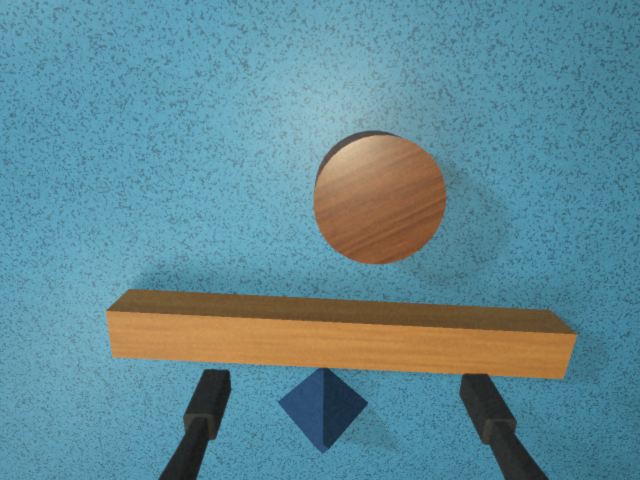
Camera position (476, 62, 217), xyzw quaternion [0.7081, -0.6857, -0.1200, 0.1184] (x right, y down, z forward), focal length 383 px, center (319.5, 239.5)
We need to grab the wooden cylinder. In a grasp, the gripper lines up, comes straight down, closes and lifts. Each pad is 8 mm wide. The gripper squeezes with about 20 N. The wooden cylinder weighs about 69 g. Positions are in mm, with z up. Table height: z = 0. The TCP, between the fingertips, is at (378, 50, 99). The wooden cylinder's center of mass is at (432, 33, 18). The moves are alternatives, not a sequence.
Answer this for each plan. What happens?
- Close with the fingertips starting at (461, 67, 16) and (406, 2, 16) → It's held firmly, and lifts cleanly.
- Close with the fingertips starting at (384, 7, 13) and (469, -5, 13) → A finger catches its edge, and pushes it aside.
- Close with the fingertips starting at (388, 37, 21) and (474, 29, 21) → It's held firmly, and lifts cleanly.
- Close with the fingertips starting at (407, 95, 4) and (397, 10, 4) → A finger catches its edge, and pushes it aside.
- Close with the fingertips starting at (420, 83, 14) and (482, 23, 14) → It slips out as the fingers close.
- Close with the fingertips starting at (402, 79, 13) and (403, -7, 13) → A finger catches its edge, and pushes it aside.
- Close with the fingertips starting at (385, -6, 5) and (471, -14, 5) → The fingers miss it, and close on air.
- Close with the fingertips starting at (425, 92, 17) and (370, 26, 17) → The fingers miss it, and close on air.
